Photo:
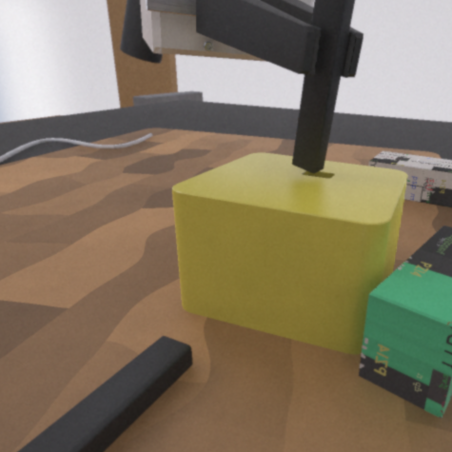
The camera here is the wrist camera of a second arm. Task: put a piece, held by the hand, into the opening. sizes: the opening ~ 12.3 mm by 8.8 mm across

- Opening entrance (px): [318, 174]
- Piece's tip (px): [307, 166]
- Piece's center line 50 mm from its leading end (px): [329, 34]
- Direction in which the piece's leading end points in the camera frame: [-0.16, 0.83, 0.53]
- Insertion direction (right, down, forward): [-0.06, 0.92, 0.38]
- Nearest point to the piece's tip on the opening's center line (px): [319, 167]
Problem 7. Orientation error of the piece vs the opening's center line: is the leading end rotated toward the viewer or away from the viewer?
Away
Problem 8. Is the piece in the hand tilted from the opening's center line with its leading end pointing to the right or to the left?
Left
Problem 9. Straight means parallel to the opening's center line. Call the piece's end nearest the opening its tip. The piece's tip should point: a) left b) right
b
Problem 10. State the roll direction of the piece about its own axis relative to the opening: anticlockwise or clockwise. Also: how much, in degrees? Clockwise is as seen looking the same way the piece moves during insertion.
Clockwise, 13.8°
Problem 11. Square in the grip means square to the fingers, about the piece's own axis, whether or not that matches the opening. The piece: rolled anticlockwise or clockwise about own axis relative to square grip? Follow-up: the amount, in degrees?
Anticlockwise, 30.5°
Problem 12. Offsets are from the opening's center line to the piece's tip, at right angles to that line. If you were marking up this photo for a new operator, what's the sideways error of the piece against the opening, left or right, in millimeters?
Left, 4.7 mm
